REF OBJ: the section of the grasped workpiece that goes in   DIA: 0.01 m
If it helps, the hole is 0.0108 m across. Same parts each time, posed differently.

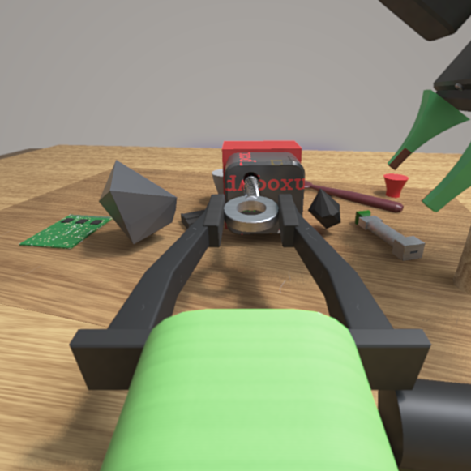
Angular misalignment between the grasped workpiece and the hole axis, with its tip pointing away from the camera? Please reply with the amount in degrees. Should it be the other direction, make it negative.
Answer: -6

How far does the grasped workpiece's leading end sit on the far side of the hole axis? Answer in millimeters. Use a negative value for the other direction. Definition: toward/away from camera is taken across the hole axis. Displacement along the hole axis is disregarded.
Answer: +0.2

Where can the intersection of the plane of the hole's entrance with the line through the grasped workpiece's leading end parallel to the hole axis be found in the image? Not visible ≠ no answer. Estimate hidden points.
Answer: x=251, y=180

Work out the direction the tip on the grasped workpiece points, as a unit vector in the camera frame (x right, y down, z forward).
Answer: [0.00, -0.47, 0.88]

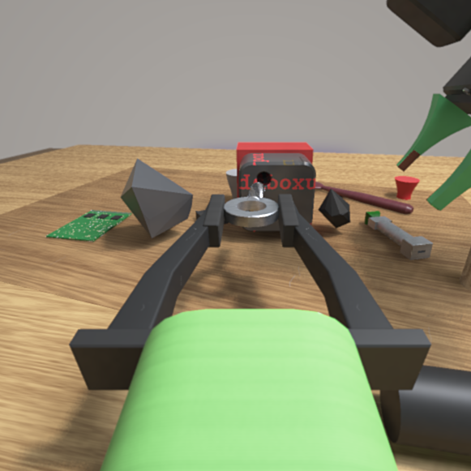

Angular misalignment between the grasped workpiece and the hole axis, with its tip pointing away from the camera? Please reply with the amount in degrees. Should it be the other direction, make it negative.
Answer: +1

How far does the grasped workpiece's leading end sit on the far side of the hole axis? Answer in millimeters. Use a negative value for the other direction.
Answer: +1.9

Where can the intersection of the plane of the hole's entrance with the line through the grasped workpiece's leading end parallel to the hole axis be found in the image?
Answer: x=257, y=182

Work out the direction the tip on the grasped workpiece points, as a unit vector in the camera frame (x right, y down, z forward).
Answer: [0.11, -0.34, 0.93]

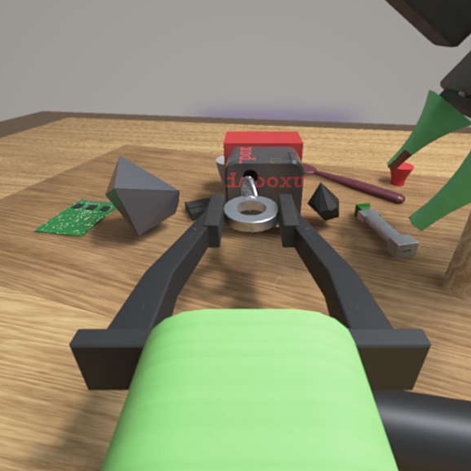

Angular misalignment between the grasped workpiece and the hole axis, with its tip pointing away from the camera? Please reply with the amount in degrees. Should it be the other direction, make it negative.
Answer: 0

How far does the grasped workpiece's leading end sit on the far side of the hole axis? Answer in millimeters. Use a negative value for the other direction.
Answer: -0.6

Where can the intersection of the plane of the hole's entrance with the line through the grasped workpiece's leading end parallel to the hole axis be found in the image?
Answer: x=248, y=176

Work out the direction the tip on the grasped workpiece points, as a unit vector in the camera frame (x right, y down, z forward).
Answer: [-0.06, -0.47, 0.88]

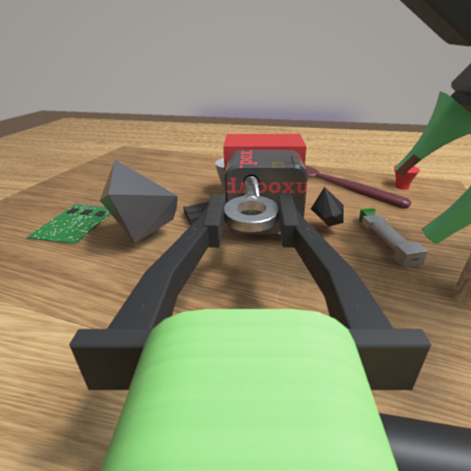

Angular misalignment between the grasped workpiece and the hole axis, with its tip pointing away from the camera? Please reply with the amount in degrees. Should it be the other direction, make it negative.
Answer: 0

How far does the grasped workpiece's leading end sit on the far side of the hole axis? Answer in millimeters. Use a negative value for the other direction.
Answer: 0.0

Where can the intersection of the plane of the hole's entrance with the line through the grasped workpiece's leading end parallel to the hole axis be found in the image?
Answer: x=251, y=182

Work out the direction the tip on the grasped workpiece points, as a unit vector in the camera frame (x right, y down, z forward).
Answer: [0.00, -0.47, 0.88]

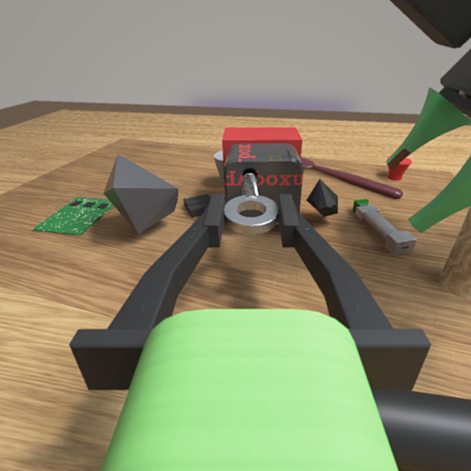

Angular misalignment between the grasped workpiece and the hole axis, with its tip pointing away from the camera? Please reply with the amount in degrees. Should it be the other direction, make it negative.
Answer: -3

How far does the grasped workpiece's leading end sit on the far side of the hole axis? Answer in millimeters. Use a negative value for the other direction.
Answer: -2.1

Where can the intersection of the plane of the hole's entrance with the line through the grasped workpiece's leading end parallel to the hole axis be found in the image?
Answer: x=249, y=173

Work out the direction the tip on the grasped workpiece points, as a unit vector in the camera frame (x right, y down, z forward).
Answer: [-0.03, -0.53, 0.85]

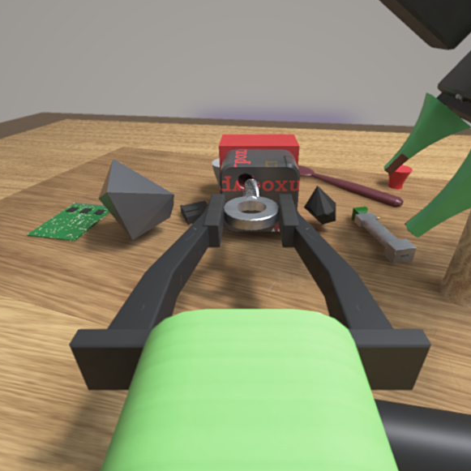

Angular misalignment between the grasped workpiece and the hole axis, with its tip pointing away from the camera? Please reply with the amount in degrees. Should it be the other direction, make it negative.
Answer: +3

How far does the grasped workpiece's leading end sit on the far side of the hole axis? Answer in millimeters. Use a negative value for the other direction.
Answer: +0.1

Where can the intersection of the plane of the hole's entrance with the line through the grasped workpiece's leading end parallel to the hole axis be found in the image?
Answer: x=251, y=181

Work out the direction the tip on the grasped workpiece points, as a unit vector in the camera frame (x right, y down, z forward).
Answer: [0.00, -0.41, 0.91]

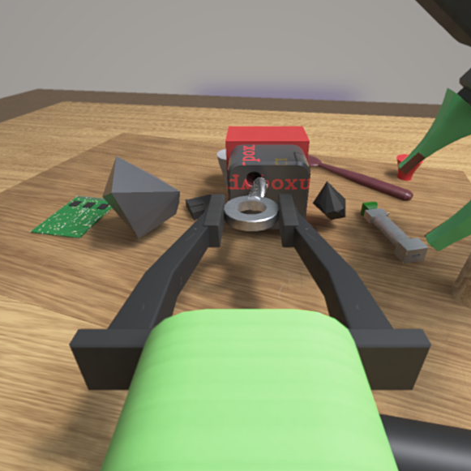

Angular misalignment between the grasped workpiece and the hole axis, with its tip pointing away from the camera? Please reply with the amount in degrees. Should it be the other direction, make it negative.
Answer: +5

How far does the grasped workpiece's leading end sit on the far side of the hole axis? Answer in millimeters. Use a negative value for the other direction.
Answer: +3.0

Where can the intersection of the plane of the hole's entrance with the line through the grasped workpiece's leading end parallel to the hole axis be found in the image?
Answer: x=260, y=183

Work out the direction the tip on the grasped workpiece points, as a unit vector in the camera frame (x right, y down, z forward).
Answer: [0.15, -0.44, 0.89]

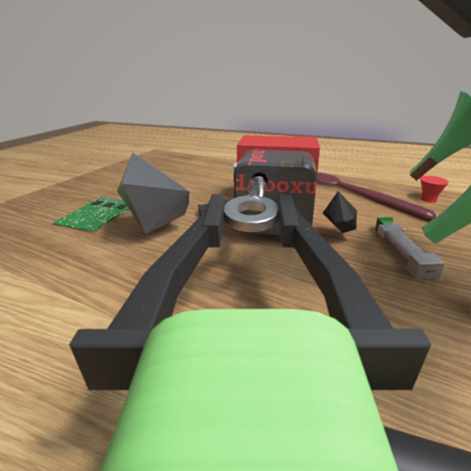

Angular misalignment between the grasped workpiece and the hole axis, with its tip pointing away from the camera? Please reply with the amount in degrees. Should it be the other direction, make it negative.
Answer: -3

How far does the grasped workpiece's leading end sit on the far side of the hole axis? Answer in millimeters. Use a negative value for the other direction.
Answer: +1.4

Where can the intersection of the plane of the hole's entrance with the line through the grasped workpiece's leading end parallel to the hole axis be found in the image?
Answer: x=258, y=182

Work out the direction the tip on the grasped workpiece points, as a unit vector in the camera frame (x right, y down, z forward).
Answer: [0.11, -0.46, 0.88]
